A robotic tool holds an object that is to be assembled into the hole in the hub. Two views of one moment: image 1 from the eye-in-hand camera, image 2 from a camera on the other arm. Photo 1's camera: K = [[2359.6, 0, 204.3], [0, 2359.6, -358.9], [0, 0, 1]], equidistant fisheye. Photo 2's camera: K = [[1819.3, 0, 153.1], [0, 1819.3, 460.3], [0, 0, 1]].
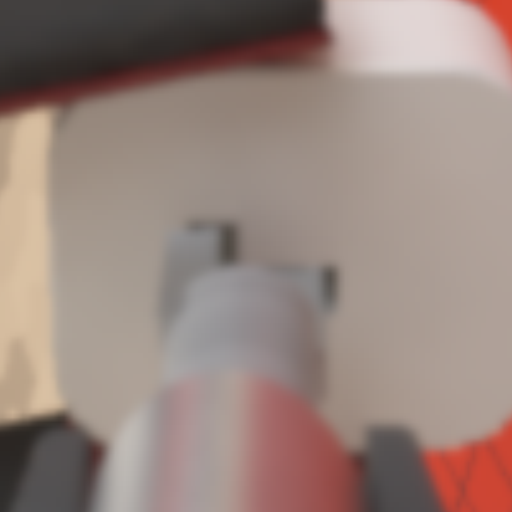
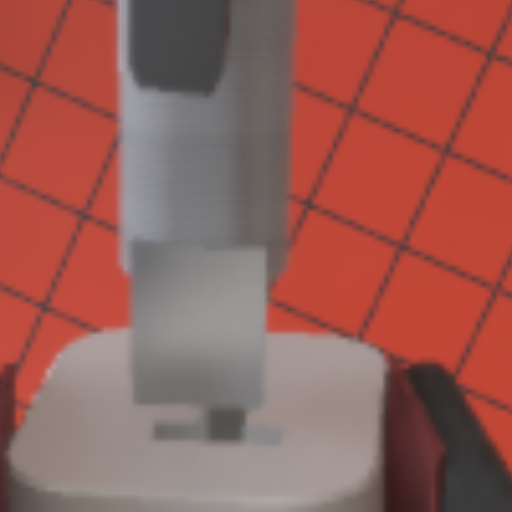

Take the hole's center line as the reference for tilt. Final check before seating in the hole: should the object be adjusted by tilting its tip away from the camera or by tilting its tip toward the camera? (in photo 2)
It should be adjusted by tilting its tip 2° toward the camera.
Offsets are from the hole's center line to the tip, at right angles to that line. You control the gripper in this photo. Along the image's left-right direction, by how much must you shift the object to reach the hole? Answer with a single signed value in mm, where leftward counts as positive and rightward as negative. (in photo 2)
-1.5 mm
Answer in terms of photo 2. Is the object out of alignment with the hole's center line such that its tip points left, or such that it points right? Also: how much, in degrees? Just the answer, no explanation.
Left, 1°
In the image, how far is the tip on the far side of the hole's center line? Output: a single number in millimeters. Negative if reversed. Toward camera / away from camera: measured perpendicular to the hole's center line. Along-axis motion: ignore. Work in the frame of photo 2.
-0.8
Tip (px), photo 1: (248,292)
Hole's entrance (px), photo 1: (262,292)
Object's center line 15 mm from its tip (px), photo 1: (242,403)
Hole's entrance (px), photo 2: (223,415)
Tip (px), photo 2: (202,380)
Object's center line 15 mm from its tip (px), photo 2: (205,183)
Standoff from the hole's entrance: 3.2 mm
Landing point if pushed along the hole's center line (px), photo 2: (203,420)
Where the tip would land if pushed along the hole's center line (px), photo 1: (247,272)
